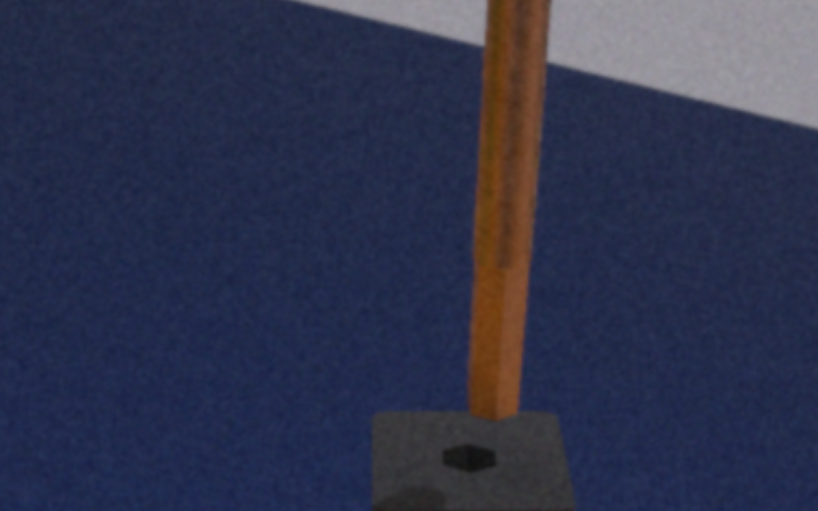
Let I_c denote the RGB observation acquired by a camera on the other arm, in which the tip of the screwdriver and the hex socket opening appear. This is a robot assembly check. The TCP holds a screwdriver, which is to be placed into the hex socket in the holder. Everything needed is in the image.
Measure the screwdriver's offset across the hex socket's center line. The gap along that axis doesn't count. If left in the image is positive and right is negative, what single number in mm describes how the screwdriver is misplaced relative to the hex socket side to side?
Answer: -1 mm

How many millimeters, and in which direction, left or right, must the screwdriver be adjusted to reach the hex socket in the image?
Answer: 1 mm, left

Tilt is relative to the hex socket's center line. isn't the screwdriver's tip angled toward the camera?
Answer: no

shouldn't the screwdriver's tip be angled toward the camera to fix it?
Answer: yes

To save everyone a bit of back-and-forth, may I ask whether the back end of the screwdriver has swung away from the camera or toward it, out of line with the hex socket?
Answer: Toward
